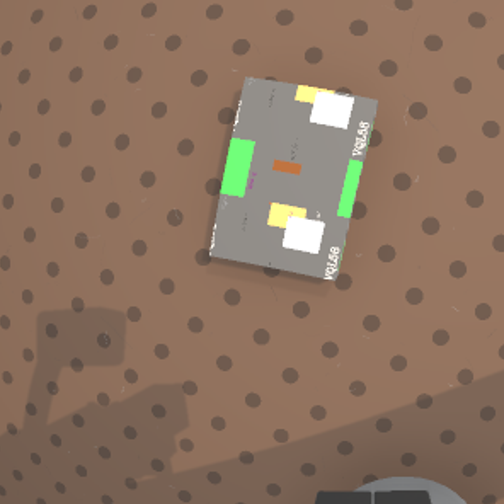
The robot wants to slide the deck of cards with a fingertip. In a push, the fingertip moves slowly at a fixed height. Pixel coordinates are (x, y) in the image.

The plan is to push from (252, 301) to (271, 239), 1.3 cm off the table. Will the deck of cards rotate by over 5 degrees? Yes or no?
No
